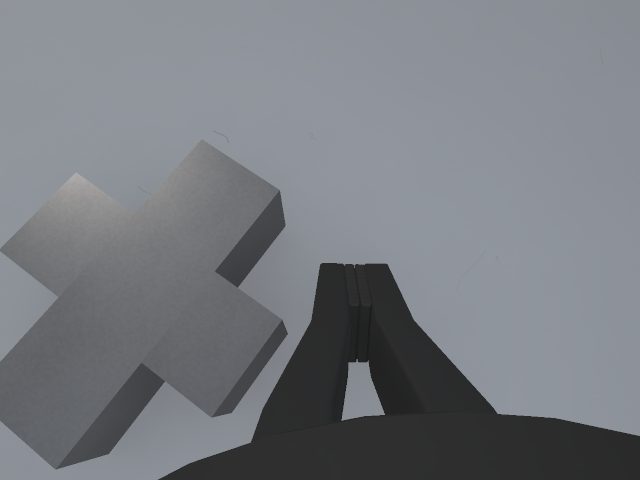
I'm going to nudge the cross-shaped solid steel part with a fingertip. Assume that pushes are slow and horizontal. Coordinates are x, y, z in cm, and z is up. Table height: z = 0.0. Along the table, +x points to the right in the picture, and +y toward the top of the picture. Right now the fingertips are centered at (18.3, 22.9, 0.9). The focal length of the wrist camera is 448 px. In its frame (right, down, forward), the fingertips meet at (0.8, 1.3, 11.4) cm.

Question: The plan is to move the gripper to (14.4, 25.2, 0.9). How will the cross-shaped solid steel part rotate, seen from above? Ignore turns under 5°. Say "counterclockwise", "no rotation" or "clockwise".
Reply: counterclockwise

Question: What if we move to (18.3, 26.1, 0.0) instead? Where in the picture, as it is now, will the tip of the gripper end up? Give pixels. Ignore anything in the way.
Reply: (347, 192)

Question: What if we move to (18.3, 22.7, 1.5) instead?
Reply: (354, 295)
